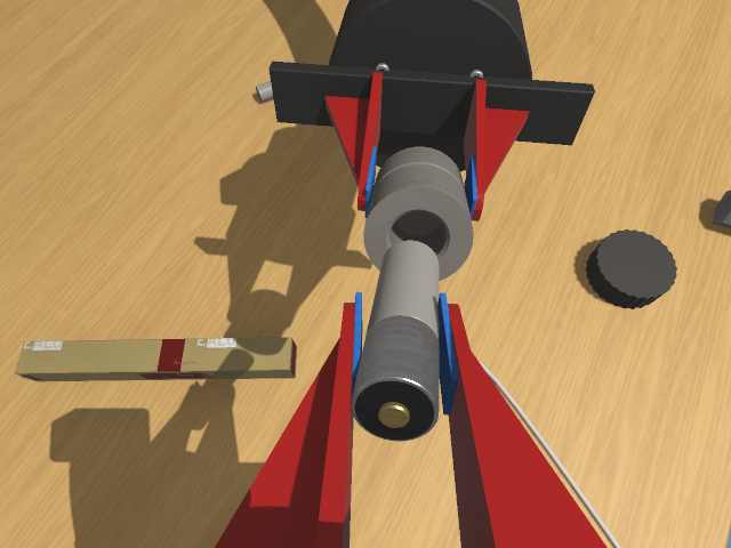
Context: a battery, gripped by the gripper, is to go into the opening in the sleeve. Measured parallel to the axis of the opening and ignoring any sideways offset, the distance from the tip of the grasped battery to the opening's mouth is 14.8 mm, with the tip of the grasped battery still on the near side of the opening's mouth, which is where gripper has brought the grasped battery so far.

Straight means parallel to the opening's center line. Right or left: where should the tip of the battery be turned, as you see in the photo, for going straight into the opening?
left
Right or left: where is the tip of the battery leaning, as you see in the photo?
right
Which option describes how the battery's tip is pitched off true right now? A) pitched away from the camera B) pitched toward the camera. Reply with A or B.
A
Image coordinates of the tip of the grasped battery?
(410, 265)
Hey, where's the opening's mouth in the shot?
(417, 239)
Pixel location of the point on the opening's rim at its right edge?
(446, 239)
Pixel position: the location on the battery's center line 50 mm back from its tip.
(394, 412)
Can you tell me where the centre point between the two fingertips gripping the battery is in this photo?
(399, 311)
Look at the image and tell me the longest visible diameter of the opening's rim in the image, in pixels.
57 px
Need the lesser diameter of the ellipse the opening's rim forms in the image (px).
50 px
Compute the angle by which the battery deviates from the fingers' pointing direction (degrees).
15 degrees
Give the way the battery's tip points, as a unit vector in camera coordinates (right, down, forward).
[0.13, -0.49, 0.86]
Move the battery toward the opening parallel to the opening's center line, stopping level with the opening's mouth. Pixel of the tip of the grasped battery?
(411, 238)
